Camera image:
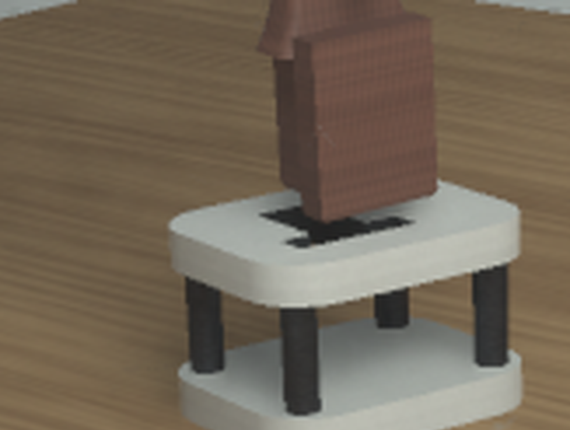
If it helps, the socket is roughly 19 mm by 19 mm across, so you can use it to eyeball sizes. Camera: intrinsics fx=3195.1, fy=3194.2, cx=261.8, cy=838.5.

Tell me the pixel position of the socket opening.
(320, 222)
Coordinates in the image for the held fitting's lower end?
(343, 194)
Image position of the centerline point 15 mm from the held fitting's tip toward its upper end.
(337, 86)
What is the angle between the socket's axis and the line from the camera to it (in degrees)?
75.1
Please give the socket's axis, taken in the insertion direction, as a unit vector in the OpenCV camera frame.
[0.05, 0.90, 0.44]
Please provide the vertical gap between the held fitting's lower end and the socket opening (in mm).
3.1
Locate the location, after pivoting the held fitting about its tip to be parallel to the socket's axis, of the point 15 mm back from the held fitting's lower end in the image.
(339, 85)
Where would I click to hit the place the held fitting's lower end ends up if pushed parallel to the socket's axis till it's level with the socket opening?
(344, 217)
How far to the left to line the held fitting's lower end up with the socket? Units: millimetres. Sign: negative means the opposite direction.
3.3
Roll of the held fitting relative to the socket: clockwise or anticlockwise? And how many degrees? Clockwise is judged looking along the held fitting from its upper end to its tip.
1.6° clockwise
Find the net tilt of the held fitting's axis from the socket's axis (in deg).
2.4
